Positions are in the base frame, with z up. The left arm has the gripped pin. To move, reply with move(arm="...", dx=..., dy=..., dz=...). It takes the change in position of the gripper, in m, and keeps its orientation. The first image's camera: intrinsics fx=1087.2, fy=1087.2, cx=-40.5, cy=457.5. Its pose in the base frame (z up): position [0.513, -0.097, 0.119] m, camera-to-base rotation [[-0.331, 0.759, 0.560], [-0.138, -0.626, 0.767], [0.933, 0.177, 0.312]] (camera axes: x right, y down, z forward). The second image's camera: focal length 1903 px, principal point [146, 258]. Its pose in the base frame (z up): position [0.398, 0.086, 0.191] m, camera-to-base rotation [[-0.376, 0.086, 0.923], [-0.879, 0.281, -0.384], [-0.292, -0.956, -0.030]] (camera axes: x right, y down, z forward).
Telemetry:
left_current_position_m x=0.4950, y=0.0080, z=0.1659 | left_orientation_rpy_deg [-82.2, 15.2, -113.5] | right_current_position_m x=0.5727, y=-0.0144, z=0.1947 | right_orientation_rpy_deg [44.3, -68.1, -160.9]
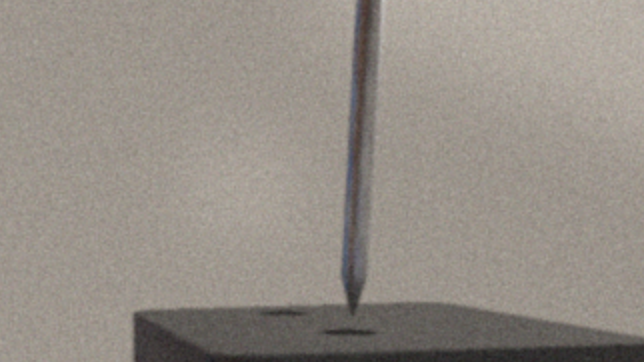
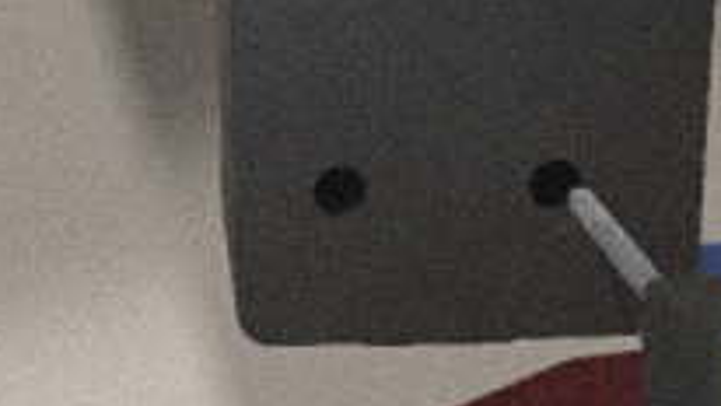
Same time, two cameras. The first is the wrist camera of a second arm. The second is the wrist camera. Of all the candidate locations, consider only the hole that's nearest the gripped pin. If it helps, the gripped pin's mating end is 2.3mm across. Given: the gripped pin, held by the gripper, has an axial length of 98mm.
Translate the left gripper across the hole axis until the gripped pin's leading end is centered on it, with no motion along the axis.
move(arm="left", dx=0.0004, dy=0.0011, dz=0.0004)
